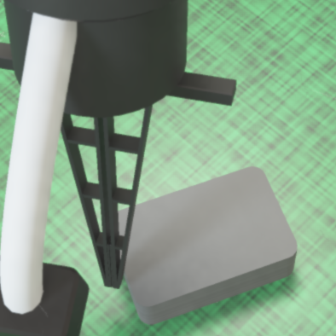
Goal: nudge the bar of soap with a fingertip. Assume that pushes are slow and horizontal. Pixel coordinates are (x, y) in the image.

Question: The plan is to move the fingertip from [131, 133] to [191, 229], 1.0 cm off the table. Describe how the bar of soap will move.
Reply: It slides along with almost no turn.
